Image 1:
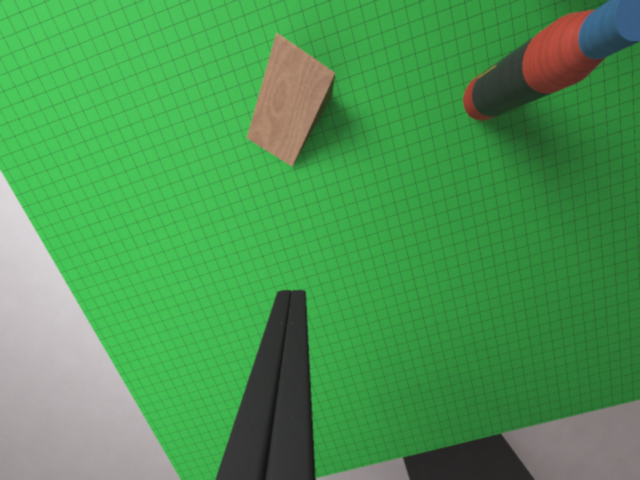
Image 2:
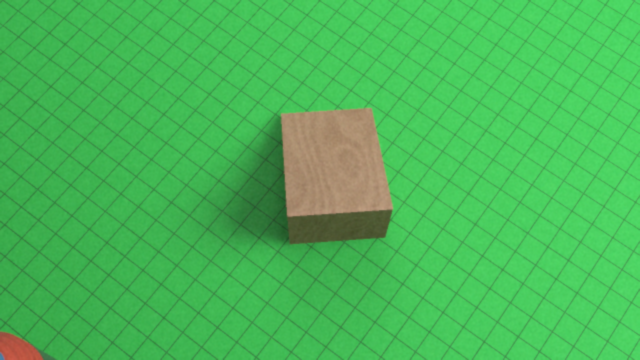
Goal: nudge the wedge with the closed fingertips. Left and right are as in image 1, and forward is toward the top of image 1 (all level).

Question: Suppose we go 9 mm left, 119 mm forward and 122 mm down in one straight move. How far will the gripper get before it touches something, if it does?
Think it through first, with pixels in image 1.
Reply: Path of the gripper's tip: (291, 292) to (294, 116)
Height above the table: 158 mm to 36 mm
Nothing is in the way.
Answer: All the way
